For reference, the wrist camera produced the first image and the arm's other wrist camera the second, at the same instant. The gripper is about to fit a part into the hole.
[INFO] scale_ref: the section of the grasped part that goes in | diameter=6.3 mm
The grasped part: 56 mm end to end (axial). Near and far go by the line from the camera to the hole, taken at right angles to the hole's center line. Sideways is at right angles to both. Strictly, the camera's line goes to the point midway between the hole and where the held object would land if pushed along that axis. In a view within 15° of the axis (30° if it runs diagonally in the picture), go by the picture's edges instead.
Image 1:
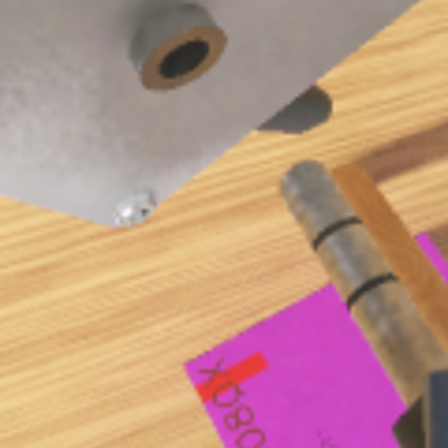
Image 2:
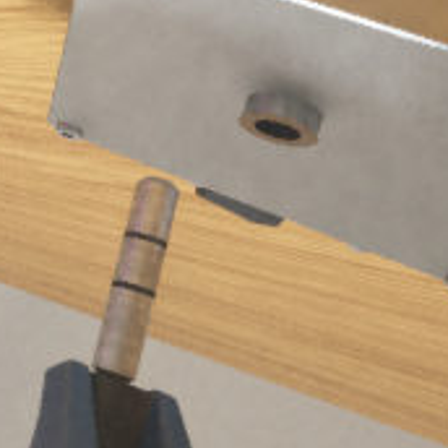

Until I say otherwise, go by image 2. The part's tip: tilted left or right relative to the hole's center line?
left
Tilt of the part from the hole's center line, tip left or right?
left
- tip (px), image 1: (298, 173)
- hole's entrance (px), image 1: (183, 59)
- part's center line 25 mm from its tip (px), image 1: (415, 360)
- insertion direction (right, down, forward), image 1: [-0.43, -0.71, 0.56]
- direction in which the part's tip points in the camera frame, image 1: [-0.37, -0.67, 0.64]
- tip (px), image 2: (159, 181)
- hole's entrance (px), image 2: (277, 130)
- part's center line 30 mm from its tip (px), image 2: (111, 378)
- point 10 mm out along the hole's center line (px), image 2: (257, 189)
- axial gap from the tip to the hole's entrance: 14.1 mm
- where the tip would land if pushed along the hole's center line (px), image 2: (189, 100)
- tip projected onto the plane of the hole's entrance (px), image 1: (239, 82)
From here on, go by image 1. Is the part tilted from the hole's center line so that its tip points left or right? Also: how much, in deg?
right, 1°
